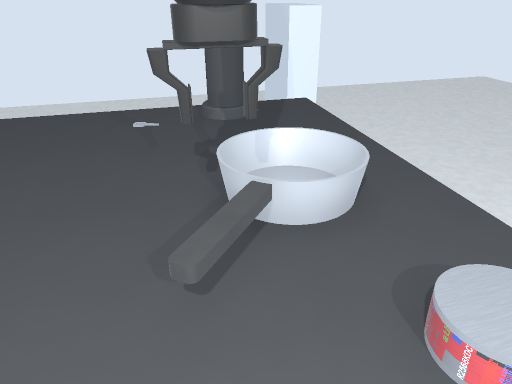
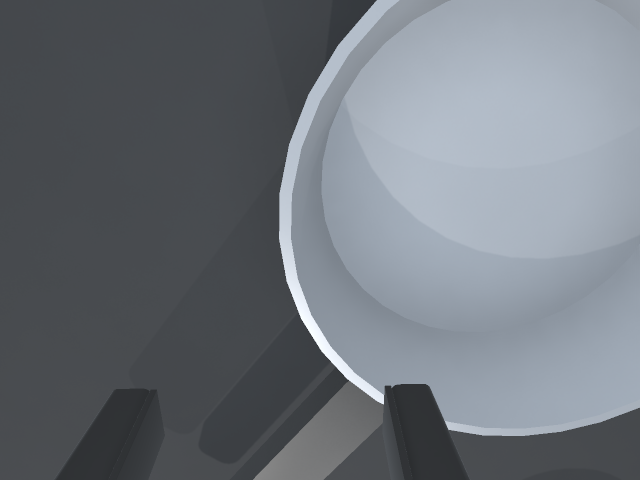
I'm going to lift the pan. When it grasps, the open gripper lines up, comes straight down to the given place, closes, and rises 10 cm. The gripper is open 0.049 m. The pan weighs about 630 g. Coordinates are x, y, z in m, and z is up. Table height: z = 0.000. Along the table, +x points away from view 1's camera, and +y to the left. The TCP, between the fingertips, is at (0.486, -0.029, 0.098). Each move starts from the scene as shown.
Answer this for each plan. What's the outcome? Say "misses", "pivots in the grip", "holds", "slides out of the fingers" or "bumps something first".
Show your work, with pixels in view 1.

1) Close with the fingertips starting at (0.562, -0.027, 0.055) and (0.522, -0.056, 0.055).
Open fingertips: (224, 136) and (249, 148)
Their height above the table: 0.055 m
Way in: clear.
Between the pads: nothing. They close 0.004 m short of it.
Answer: misses

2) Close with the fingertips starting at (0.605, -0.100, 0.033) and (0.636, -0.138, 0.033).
Open fingertips: (285, 142) and (312, 134)
Their height above the table: 0.033 m
Way in: a finger hits the pan at (282, 127).
Answer: bumps something first
